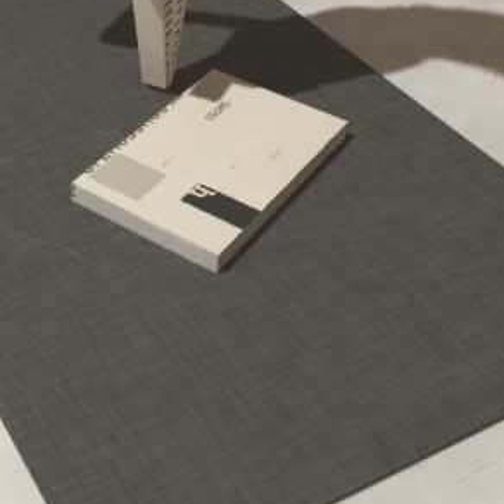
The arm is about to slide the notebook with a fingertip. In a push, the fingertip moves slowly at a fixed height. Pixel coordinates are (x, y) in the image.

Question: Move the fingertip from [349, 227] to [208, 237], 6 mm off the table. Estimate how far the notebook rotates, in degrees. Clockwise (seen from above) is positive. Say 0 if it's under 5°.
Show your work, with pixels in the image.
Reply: In the image, it goes mostly left.
The center of mass is at [214, 159].
The push's line passes below the center of mass.
Pushing left, below the center of mass, turns it clockwise.
Answer: 15
